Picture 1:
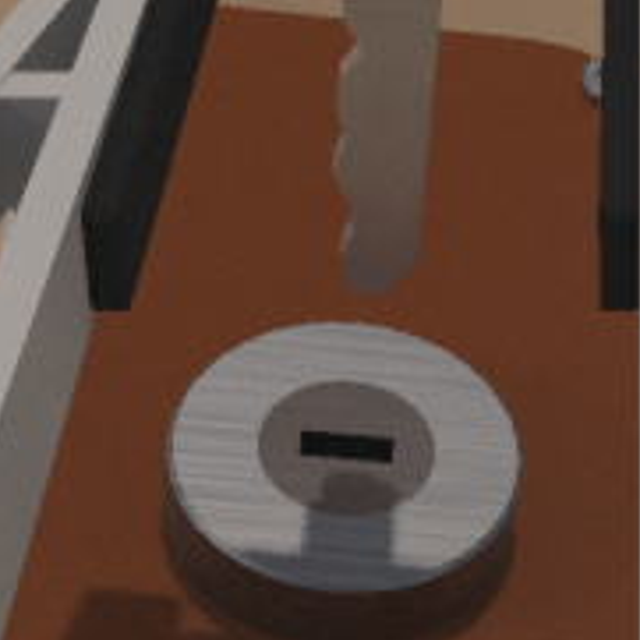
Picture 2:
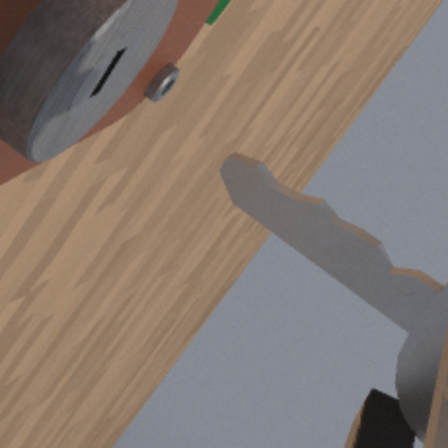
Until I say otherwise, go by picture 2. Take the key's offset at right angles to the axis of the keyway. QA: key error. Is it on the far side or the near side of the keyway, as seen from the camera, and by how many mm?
Far side, 0.7 mm

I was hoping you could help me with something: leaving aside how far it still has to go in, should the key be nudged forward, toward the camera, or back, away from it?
forward
